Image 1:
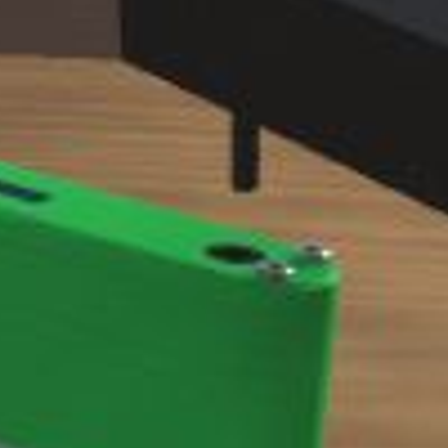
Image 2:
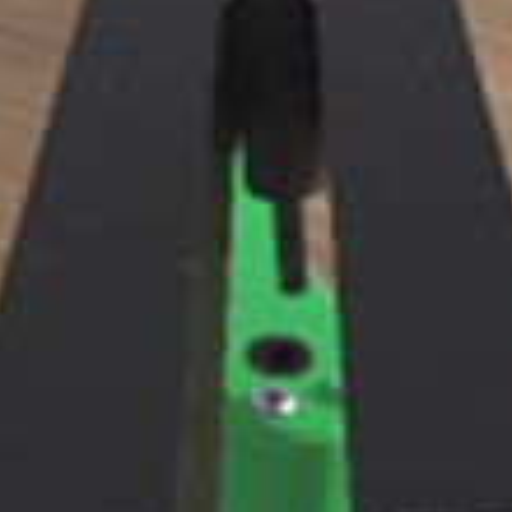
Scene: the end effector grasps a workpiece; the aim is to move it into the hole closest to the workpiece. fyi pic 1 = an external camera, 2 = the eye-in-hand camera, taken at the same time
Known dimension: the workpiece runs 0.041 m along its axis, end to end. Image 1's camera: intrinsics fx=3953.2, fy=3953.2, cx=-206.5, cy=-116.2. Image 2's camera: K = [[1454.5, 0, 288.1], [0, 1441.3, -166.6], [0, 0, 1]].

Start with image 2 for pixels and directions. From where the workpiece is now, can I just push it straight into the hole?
Not yet. Tilt the workpiece's top 7.5 deg right and 2.0 deg to the far side, pivoting on its tip. Move the workpiece 1.1 mm left and 0.7 mm to the near side. Then guide it straight in.
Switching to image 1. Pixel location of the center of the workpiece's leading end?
[244, 189]
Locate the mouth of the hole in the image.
[235, 254]
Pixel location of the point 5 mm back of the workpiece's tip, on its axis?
[245, 152]
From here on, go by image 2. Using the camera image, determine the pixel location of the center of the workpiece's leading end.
[294, 290]
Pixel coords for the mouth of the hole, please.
[279, 356]
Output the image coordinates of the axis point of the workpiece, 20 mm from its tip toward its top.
[281, 130]
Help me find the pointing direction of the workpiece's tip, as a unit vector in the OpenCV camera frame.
[0.07, 0.94, 0.32]
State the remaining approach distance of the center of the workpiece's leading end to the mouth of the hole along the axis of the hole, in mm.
8.1 mm
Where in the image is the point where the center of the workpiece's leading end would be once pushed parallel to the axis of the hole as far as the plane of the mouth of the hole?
[289, 352]
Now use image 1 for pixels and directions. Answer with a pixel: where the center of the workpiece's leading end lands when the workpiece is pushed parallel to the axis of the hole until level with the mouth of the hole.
[238, 251]
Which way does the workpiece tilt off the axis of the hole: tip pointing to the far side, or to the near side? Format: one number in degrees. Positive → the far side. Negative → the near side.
6.2
